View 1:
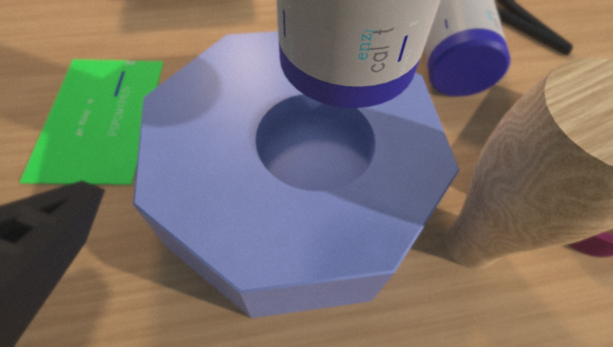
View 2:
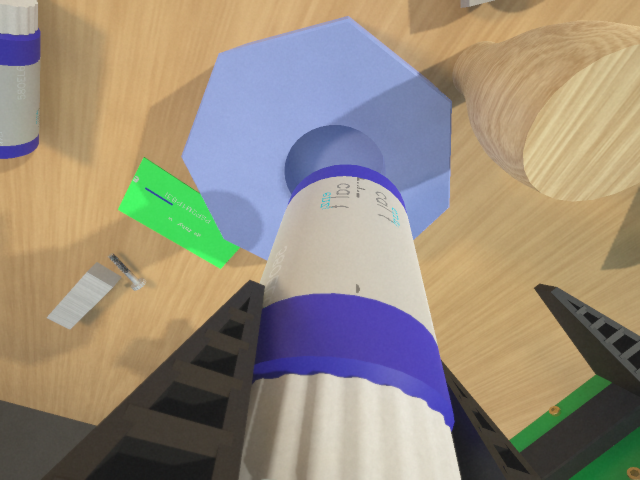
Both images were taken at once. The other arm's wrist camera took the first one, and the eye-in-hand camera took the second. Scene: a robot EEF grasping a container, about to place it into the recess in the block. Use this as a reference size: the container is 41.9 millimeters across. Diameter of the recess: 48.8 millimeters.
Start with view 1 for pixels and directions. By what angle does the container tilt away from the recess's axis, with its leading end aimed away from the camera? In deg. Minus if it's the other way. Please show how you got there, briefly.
Leading end at [347, 61]
20 mm back along its center line: [355, 3]
If it were straight, that would be at [356, 4]
The difference has a component of 0.8 px away from the camera
At about 2.33 px/mm, that's 0.8 / 2.33 = 0.3 mm
Its back end leans asin(0.3 / 20) = 1° that way, so its leading end points toward the camera
So: -1
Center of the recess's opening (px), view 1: [315, 138]
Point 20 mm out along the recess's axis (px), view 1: [319, 105]
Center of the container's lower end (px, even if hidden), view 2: [345, 216]
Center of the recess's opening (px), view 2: [334, 175]
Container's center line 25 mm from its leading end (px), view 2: [342, 263]
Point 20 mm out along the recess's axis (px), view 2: [332, 196]
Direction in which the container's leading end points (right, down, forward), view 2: [0.10, -0.59, 0.80]
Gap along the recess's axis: 42.0 mm
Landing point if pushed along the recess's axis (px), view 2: [346, 166]
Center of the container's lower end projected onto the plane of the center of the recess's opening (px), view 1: [333, 140]
